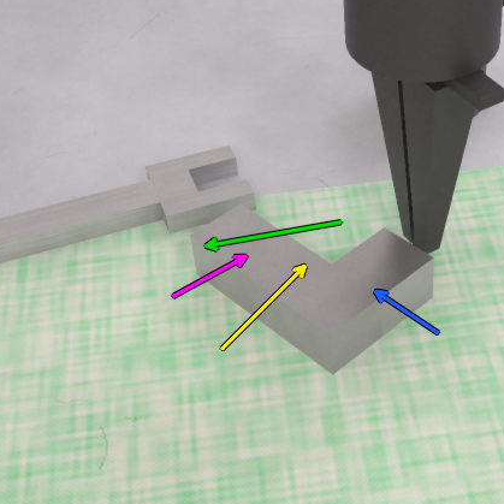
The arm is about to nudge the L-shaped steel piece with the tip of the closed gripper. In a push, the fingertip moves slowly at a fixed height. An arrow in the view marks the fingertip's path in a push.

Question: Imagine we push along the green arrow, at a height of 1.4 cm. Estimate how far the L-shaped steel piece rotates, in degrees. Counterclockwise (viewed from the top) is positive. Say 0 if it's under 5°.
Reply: 25
